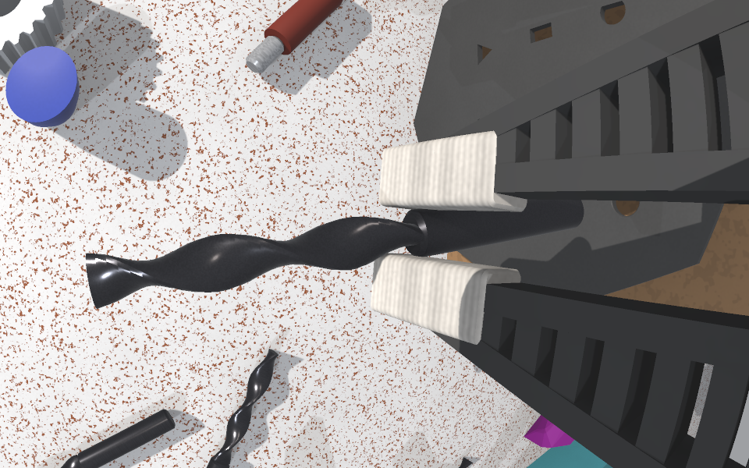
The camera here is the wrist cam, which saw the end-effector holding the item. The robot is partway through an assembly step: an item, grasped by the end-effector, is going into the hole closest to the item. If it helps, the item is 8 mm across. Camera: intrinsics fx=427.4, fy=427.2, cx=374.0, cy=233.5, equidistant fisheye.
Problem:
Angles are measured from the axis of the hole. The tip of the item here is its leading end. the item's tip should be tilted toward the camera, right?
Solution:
no

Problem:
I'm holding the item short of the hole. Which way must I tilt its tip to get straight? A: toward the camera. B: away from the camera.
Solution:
B

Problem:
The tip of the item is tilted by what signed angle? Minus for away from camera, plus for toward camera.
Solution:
+7°

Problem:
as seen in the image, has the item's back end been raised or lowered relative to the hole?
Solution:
it's been lowered.

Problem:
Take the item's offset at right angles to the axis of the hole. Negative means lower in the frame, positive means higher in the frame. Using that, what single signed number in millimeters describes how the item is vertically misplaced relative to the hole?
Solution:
-3.7 mm

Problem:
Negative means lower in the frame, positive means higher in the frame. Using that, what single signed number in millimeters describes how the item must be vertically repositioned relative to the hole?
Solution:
+3.7 mm
